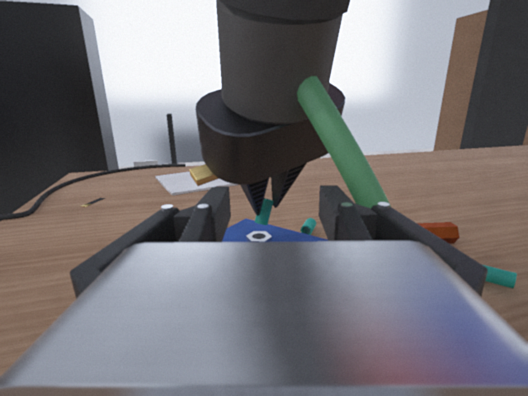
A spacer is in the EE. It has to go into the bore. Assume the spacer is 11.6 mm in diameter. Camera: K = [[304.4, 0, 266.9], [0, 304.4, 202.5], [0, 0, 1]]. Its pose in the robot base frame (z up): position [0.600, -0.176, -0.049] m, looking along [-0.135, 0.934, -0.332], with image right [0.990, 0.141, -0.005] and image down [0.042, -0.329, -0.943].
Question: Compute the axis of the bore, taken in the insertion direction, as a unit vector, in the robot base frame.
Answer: [0.00, 0.00, -1.00]
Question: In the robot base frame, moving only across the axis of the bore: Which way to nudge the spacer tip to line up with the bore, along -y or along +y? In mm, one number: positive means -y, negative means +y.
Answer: +2
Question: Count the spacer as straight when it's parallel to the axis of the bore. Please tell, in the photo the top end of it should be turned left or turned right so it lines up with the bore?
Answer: left
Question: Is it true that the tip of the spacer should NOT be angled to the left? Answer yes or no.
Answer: yes
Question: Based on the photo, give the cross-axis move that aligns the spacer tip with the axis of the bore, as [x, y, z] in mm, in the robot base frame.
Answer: [-1.7, -1.9, 0.0]
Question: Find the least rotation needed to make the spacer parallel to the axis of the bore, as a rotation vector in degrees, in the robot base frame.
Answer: [15, -13, 0]
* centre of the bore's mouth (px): [258, 236]
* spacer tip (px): [261, 223]
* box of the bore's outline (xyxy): [252, 233, 265, 239]
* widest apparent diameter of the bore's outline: 14 px
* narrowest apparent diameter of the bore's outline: 6 px
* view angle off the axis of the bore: 64.4°
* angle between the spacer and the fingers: 41.4°
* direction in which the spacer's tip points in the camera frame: [-0.24, 0.96, 0.11]
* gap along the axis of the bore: 11 mm
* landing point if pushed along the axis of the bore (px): [261, 235]
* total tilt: 19.3°
